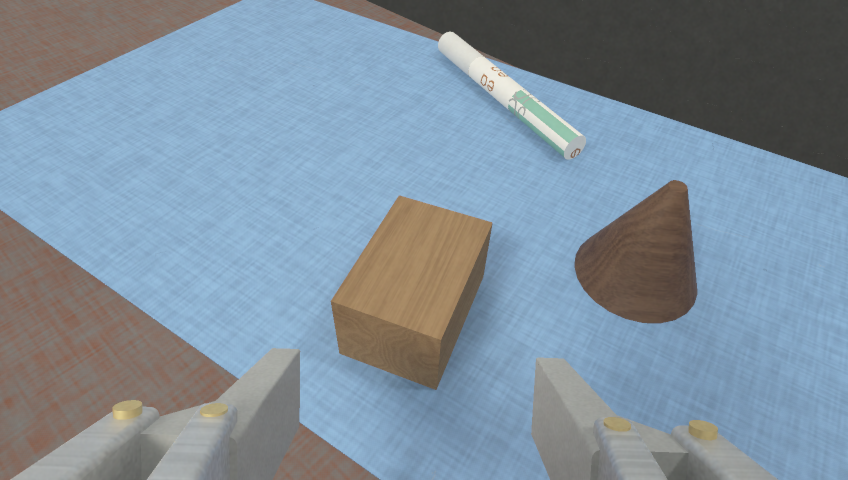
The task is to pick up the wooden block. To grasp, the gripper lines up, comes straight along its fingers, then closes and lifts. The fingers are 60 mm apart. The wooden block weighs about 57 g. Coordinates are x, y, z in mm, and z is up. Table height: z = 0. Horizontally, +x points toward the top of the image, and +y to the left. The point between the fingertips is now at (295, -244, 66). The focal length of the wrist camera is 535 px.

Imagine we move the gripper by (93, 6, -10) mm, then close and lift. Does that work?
No

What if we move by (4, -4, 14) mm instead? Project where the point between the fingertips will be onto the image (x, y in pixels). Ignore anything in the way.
(432, 350)

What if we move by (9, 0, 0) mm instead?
(417, 362)

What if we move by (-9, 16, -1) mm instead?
(351, 429)

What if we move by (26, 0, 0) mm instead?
(417, 310)

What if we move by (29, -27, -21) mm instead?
(499, 342)

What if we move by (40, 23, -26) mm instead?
(350, 318)

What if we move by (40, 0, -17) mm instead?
(417, 305)
